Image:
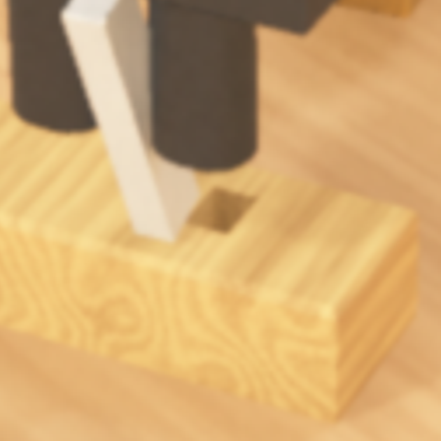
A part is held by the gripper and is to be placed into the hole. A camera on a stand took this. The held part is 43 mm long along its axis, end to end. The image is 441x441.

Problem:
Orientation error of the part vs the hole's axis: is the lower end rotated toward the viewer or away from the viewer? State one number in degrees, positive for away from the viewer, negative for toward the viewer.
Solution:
+15
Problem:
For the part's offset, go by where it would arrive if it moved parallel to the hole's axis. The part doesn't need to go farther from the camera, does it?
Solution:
Yes, it does.
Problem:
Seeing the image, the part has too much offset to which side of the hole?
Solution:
The left
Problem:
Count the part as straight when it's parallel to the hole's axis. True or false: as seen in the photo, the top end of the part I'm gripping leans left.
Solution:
True
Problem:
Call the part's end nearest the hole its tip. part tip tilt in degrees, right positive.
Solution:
11
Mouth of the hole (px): [220, 210]
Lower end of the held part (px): [168, 214]
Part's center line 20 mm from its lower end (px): [136, 116]
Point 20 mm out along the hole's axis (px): [218, 82]
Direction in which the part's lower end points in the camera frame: [0.18, 0.72, 0.67]
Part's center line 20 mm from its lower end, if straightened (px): [164, 86]
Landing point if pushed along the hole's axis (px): [168, 224]
